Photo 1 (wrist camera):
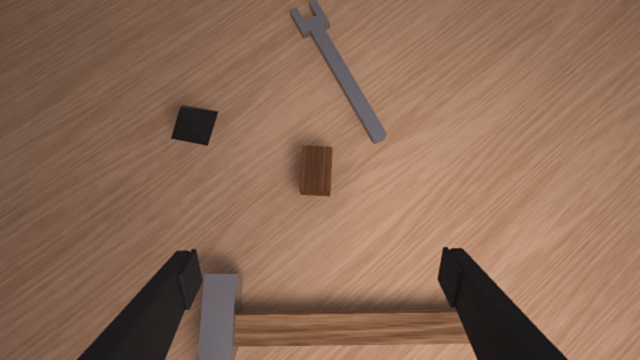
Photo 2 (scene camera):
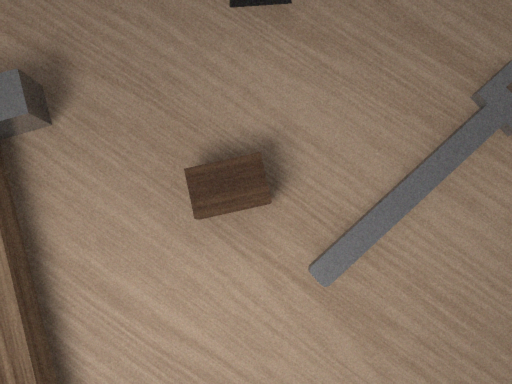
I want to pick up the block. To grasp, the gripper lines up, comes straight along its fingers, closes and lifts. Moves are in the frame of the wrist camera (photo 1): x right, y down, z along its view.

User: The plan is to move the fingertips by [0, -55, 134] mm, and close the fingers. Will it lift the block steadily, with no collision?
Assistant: Yes
